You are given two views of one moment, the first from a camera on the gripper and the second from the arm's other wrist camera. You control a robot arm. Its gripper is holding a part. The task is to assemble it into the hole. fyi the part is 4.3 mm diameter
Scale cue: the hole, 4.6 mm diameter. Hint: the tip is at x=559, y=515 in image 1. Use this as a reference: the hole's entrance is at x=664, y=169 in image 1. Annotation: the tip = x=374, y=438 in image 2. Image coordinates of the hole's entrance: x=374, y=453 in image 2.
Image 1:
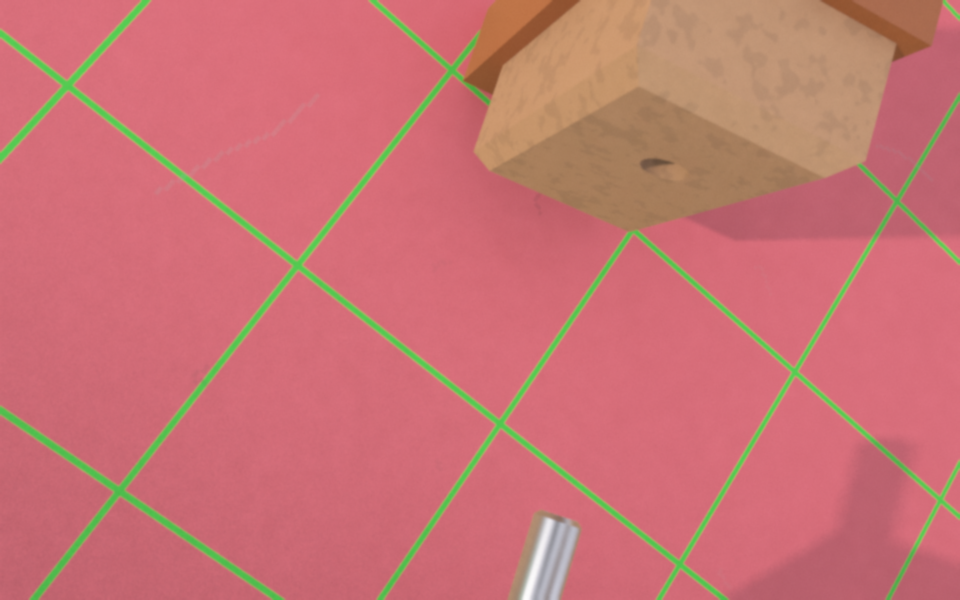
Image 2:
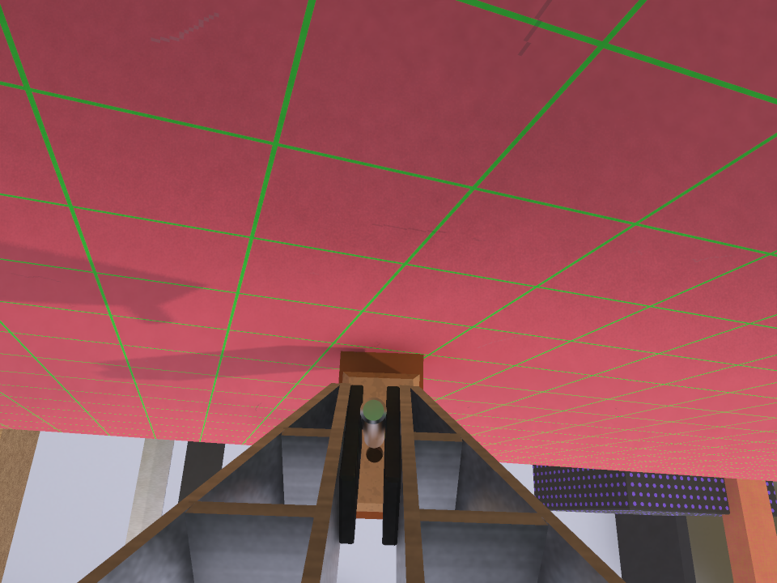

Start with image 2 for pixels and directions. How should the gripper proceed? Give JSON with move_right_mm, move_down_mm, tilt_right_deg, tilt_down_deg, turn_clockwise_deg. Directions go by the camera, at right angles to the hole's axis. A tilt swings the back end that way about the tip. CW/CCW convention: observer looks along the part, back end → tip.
{"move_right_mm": 0.0, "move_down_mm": 0.0, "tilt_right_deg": 0, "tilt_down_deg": 0, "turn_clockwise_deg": 0}
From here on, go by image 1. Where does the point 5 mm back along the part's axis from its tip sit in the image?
x=542, y=573
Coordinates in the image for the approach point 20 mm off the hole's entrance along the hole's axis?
x=601, y=376
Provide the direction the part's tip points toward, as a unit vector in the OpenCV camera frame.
[0.31, -0.93, 0.17]
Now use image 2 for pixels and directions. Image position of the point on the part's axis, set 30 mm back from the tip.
x=373, y=414
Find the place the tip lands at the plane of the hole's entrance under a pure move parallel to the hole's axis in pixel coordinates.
x=374, y=453
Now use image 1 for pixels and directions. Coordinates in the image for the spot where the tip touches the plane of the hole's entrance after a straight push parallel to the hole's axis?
x=664, y=169
